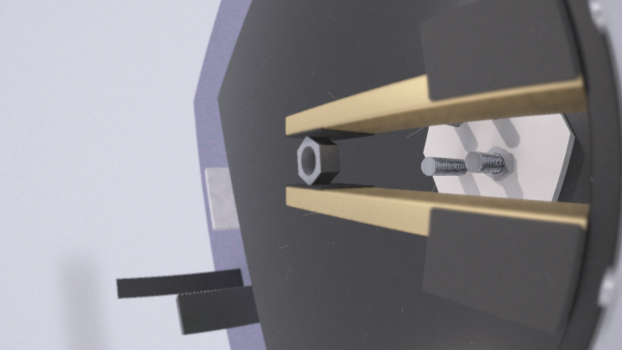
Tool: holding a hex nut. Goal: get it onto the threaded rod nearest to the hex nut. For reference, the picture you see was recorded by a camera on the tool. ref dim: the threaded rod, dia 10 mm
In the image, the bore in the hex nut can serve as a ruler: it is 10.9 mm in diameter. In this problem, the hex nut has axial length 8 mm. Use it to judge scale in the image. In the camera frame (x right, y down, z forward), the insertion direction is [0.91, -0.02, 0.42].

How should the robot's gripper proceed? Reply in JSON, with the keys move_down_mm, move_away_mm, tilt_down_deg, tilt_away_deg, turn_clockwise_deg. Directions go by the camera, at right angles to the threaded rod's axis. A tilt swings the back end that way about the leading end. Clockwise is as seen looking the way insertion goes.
{"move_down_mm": 1.2, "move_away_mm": -1.7, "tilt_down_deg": -2, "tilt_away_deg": -2, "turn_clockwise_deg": 0}
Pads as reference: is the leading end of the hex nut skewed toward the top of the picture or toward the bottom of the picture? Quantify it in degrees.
2 degrees up
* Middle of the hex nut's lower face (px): (327, 160)
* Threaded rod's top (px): (428, 166)
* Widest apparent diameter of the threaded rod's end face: 19 px
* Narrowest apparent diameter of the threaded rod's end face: 15 px
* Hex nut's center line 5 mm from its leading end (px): (316, 160)
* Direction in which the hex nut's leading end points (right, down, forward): [0.92, -0.04, 0.40]
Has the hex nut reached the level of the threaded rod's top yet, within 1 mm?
No
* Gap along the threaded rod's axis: 62.7 mm
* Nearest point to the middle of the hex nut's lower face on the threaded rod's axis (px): (330, 163)
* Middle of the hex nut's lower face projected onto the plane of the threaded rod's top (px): (425, 163)
